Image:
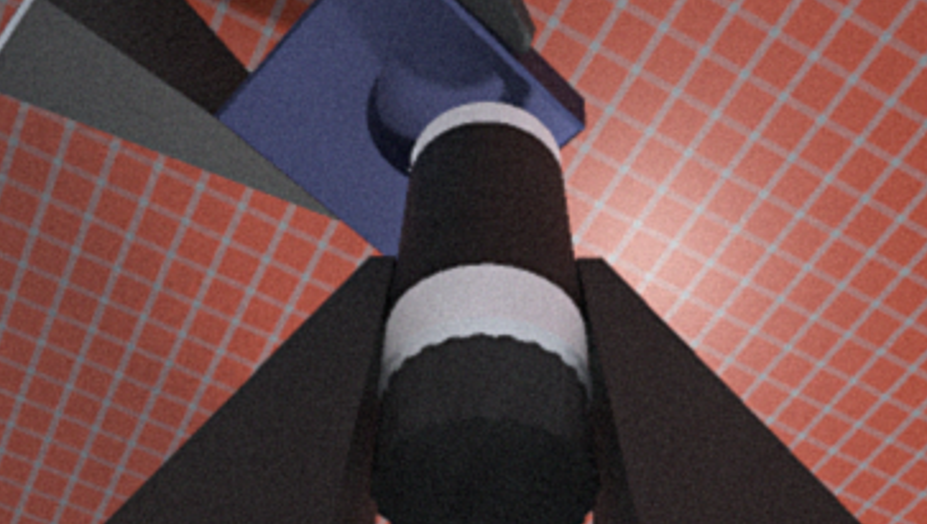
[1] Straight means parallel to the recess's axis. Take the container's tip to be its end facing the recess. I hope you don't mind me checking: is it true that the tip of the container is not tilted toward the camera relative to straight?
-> No
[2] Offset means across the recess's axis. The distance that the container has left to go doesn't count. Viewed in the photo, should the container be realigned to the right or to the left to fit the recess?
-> Left
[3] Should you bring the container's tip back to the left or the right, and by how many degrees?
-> The right, 6.1°
